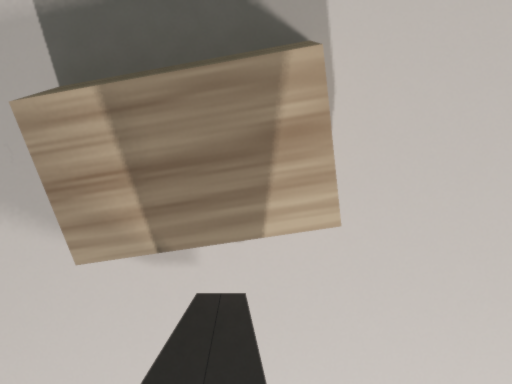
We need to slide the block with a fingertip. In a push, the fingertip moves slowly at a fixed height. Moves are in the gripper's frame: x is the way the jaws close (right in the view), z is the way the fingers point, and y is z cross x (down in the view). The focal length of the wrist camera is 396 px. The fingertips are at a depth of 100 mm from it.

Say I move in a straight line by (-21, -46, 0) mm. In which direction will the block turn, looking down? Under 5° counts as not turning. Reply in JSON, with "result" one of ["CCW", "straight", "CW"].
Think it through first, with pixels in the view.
The push goes from (222, 304) to (113, 122).
In the view, it goes mostly up.
The center of mass is at (192, 152). Projected to the push's height, it's at (191, 156).
The push's line passes left of the center of mass.
Pushing up, left of the center of mass, turns it clockwise.
Answer: {"result": "CW"}

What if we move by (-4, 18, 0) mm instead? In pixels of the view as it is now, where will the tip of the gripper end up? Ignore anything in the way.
(210, 357)

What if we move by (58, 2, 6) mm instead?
(444, 296)
